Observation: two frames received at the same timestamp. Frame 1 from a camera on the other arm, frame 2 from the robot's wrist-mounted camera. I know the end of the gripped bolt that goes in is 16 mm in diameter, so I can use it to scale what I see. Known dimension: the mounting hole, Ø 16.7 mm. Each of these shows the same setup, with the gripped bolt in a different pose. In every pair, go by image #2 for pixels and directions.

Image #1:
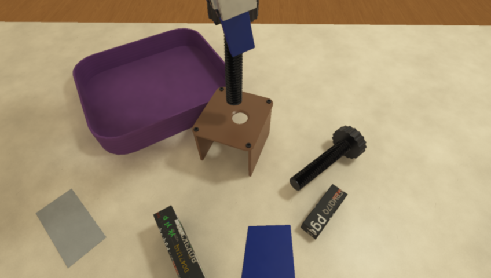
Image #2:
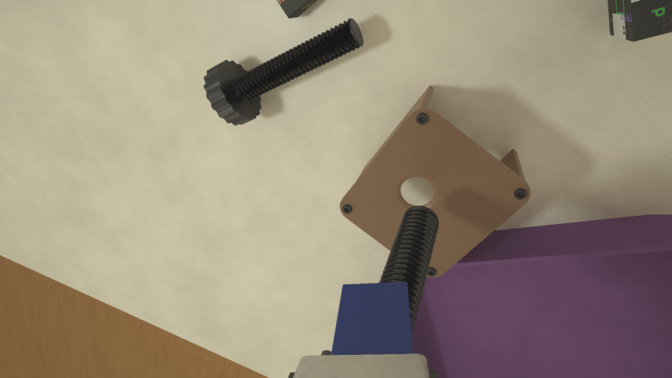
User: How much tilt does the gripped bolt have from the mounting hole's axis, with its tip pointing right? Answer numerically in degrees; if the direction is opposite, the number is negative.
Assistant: 3
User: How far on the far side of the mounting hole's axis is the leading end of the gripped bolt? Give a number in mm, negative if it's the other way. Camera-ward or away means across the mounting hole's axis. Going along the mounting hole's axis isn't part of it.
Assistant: -1
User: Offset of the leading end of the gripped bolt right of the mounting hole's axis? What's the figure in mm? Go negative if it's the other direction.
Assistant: 5
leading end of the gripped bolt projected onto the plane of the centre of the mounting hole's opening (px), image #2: (426, 193)

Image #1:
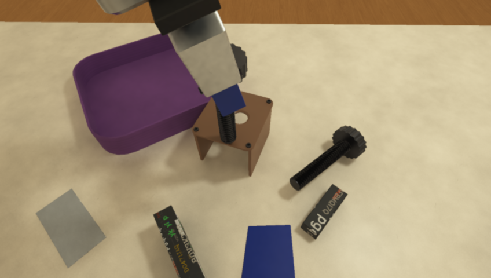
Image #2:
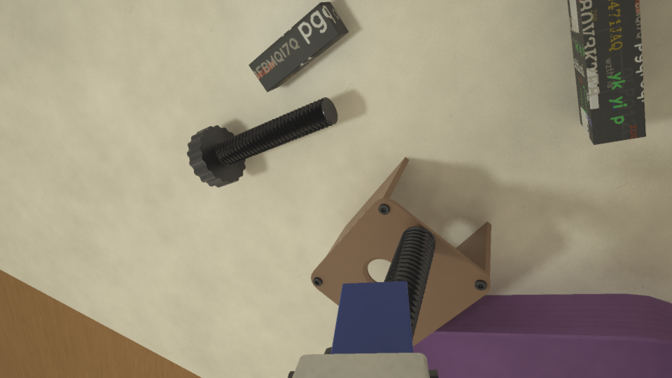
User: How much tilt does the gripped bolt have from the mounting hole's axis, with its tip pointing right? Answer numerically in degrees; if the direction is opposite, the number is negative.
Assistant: 0
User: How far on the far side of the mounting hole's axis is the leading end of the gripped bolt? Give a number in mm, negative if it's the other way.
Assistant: -31
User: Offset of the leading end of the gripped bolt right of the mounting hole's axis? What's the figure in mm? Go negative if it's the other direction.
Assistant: 11
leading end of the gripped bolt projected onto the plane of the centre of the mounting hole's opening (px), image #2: (420, 234)

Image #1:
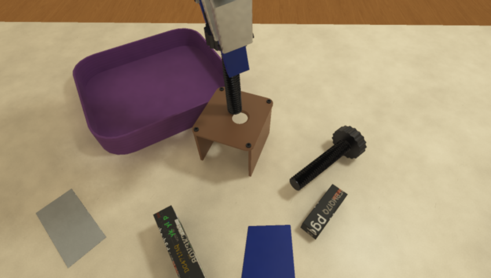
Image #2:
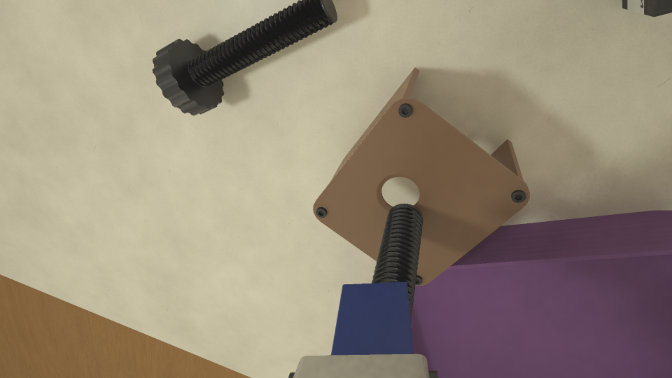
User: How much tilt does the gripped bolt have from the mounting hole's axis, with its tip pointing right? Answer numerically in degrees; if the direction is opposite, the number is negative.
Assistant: -1
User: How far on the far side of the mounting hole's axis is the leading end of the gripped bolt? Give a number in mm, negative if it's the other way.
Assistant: 10
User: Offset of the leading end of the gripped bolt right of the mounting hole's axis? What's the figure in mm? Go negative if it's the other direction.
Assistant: 4
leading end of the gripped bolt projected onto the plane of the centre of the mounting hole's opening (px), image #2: (405, 216)
